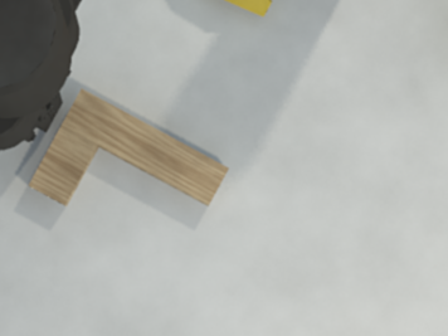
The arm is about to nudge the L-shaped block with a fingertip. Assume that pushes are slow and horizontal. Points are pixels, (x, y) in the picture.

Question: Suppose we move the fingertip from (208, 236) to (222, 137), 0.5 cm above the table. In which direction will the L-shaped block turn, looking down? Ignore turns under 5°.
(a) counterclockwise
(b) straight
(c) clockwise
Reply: a
